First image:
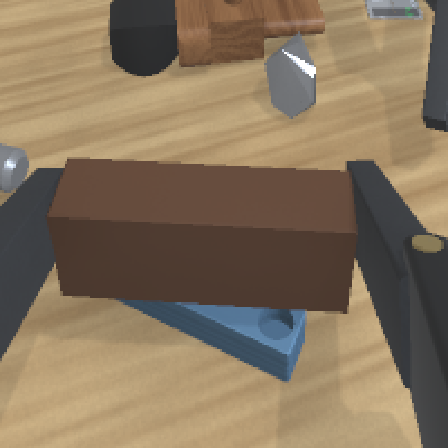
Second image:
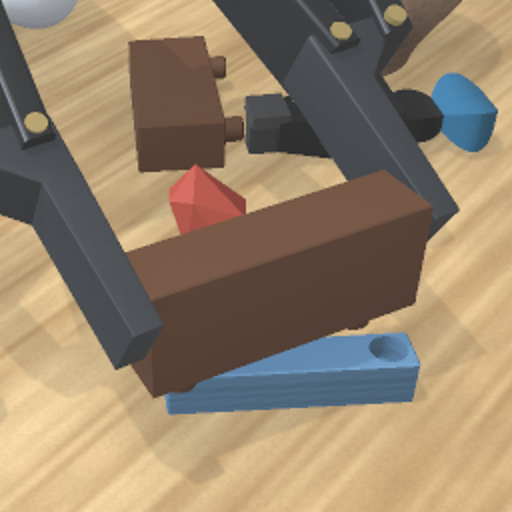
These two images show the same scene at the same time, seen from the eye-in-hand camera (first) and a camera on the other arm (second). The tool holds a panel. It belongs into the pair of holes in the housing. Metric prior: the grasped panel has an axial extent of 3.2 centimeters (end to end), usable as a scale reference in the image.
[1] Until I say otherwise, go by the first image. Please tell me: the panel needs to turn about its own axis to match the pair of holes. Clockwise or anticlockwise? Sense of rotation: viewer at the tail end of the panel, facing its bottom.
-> Clockwise
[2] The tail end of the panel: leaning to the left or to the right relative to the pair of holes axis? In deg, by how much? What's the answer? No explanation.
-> Right, 1 degree
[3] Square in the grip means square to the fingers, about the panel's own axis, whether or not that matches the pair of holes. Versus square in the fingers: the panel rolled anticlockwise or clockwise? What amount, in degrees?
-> Clockwise, 4 degrees
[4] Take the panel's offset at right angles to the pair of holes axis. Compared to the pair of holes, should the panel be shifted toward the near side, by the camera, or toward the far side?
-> Toward the far side, 2.8 mm.
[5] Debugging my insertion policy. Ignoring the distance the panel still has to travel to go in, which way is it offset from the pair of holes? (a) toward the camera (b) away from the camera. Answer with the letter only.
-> a
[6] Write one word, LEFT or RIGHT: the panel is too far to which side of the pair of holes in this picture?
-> RIGHT
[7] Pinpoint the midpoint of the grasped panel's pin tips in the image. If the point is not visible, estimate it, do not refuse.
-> (207, 290)
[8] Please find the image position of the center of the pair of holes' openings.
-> (191, 283)
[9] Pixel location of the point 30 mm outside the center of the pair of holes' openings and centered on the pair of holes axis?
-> (184, 194)
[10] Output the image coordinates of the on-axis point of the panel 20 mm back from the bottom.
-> (205, 231)
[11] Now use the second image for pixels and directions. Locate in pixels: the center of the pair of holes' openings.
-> (288, 354)
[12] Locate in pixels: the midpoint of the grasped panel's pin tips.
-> (267, 350)
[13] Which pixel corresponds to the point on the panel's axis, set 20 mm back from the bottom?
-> (272, 278)
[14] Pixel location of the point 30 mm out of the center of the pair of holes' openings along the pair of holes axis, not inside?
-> (299, 241)
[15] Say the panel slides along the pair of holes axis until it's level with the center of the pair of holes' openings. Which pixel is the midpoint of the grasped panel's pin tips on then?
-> (266, 354)
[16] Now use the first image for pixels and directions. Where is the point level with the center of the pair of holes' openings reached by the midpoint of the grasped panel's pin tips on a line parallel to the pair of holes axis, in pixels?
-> (207, 293)
